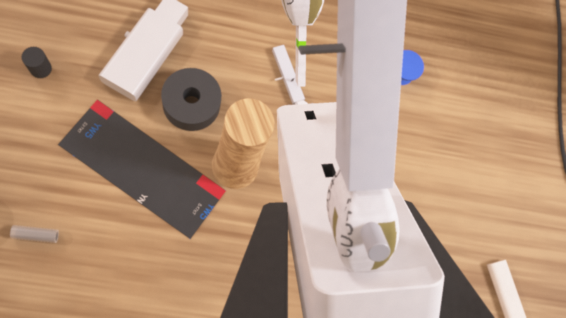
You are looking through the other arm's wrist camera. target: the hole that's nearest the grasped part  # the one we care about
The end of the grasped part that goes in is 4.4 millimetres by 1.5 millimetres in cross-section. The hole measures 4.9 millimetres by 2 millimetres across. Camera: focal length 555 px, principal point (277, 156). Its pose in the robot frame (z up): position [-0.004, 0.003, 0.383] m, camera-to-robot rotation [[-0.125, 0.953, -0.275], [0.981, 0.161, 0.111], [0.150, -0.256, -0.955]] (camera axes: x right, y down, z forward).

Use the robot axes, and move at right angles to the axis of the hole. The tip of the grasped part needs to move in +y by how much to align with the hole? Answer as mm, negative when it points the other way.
2.1

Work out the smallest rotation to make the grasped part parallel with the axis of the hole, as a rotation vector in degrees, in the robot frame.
[1, 4, 2]

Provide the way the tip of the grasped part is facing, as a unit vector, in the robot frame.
[0.77, 0.19, -0.60]

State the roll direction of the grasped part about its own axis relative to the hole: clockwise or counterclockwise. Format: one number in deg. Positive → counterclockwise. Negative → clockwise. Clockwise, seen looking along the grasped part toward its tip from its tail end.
1

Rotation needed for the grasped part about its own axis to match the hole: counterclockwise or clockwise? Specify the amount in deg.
1° clockwise

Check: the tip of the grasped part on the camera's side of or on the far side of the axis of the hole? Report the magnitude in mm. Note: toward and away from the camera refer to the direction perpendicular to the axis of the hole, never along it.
2.3 mm to the camera's side

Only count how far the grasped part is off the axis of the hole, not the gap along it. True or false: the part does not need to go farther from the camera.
False

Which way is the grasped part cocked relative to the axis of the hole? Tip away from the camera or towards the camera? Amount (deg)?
5° towards

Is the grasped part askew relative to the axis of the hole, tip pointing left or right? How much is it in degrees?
2° left

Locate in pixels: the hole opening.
(310, 115)

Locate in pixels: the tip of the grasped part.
(300, 83)

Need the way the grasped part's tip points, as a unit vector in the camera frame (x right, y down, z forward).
[0.00, 0.92, 0.38]

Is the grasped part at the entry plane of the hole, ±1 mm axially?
no

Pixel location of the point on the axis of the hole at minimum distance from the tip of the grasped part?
(310, 79)

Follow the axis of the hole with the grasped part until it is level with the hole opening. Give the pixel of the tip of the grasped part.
(300, 119)
